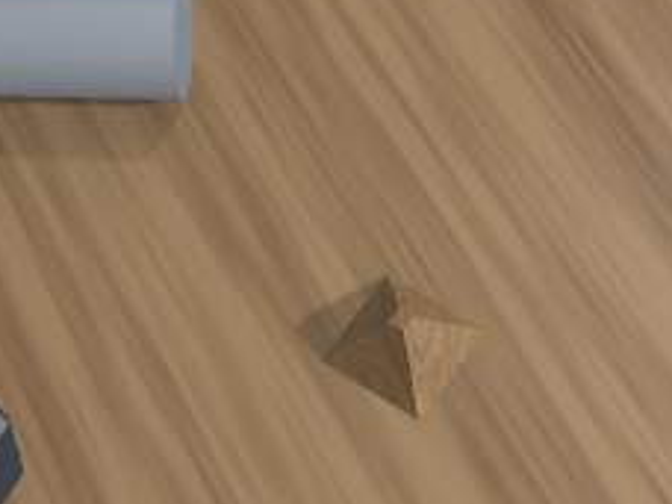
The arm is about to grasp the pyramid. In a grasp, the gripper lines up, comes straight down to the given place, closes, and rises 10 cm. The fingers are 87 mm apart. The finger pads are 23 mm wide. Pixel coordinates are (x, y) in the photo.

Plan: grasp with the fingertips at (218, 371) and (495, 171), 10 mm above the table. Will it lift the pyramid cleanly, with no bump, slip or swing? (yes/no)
no
